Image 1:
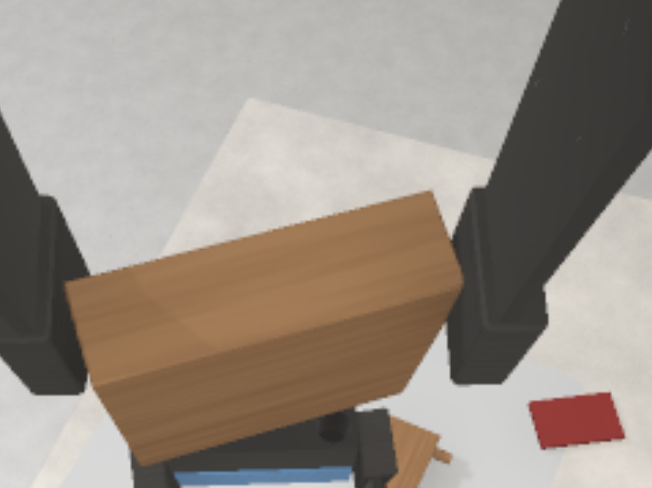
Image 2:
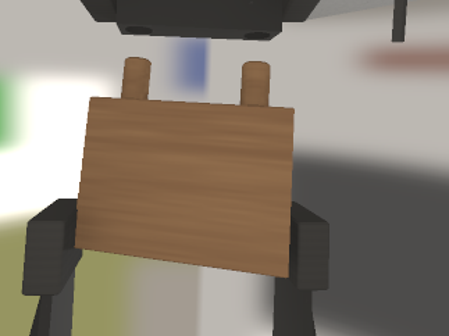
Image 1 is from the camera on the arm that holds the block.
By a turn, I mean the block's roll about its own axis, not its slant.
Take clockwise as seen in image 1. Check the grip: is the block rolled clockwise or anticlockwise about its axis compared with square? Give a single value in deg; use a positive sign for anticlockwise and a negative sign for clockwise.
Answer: 15.6
